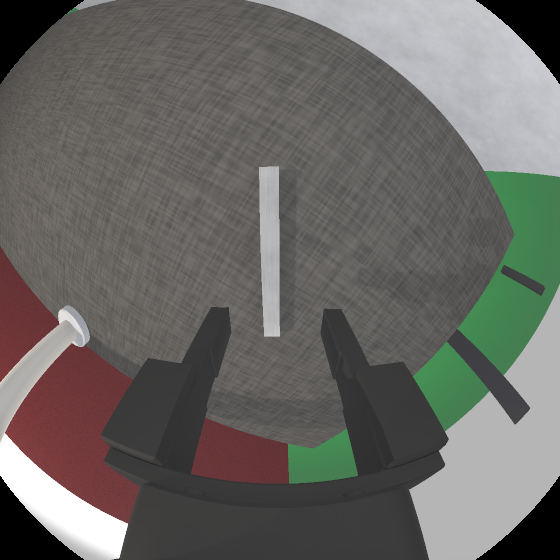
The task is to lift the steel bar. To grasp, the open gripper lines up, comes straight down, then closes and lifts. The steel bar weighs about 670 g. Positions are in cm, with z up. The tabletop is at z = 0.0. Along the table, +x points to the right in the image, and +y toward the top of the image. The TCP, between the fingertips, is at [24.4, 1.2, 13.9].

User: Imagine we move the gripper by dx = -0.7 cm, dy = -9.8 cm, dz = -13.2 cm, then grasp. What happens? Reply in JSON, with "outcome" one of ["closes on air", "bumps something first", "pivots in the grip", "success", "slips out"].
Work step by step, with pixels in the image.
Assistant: Open fingertips: [252, 329] and [291, 330]
Their height above the table: 0.7 cm
Way in: clear.
The fingers overlap it by 1.5 cm from their tips.
Width at the pads: 1.9 cm
Once gripped, the pads press on it head-on.
Weight: about 670 g
Center of mass: [270, 258], 9.6 cm horizontally from the middle of where it's gripped
That's more twist than the pads can resist.
Answer: {"outcome": "pivots in the grip"}
